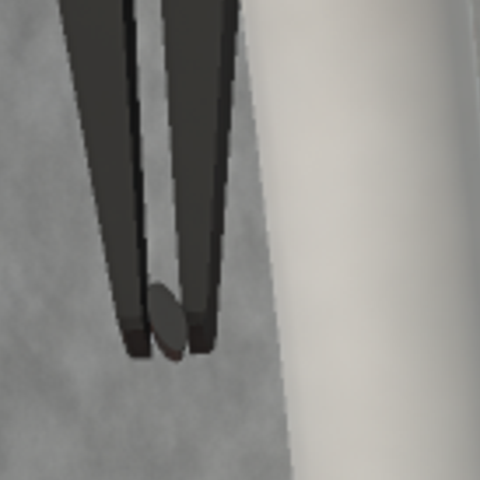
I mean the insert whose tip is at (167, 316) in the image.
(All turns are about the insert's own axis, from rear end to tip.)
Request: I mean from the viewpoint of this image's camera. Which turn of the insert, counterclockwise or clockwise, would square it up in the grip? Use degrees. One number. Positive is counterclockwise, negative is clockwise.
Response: -15

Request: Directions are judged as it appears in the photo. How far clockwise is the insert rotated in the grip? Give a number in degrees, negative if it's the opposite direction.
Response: -15

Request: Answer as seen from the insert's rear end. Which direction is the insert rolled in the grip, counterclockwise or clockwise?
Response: Clockwise

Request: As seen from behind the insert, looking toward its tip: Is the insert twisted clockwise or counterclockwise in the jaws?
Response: Clockwise
